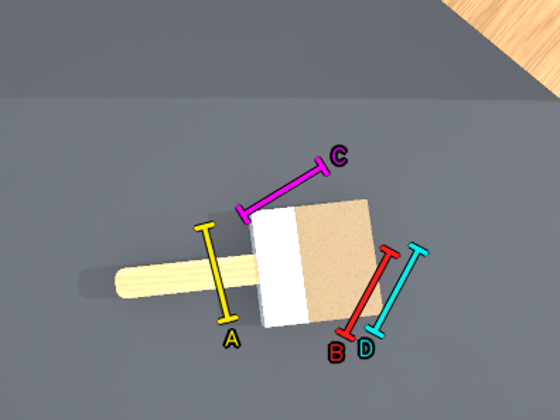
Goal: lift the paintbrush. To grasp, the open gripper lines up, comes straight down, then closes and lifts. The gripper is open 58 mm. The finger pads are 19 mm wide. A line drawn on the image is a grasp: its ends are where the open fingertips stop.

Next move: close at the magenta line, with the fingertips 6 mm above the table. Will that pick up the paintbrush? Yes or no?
No
